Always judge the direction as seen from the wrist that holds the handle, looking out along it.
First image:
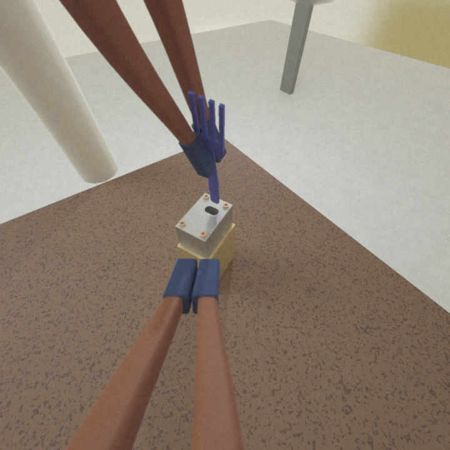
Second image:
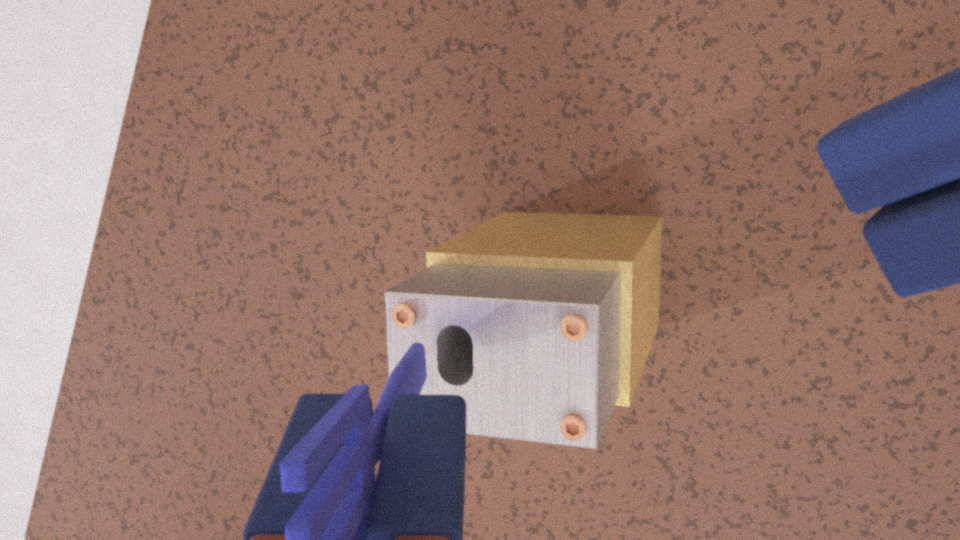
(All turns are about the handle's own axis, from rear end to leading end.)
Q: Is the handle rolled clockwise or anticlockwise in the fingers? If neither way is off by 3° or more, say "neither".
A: anticlockwise
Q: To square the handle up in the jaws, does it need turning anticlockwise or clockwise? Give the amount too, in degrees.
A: clockwise, 5°
